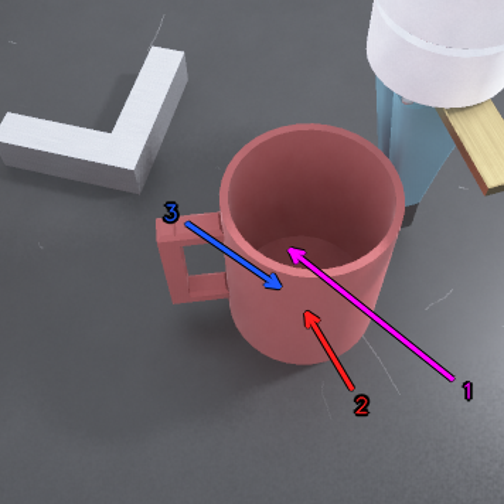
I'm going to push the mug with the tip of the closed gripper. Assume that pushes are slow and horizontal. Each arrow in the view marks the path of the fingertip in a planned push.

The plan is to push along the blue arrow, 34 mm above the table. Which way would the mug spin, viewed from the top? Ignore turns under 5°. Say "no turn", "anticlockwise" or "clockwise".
anticlockwise
